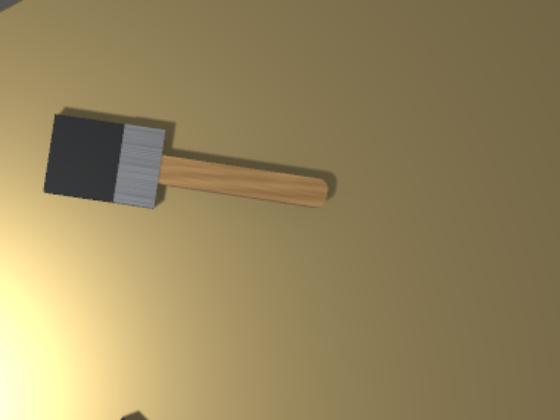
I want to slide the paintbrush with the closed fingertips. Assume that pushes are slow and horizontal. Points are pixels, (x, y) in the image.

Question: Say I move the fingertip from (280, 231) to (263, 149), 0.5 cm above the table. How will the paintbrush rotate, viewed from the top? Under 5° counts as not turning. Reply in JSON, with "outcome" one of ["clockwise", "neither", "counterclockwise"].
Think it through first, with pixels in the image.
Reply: In the image, it goes mostly up.
The center of mass is at (157, 169).
The push's line passes right of the center of mass.
Pushing up, right of the center of mass, turns it counterclockwise.
Answer: {"outcome": "counterclockwise"}
